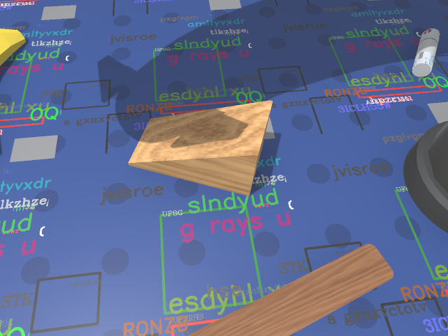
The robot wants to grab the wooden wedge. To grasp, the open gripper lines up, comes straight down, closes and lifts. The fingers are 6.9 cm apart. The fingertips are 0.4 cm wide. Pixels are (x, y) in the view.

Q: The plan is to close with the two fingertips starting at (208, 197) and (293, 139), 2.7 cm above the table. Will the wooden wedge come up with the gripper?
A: No
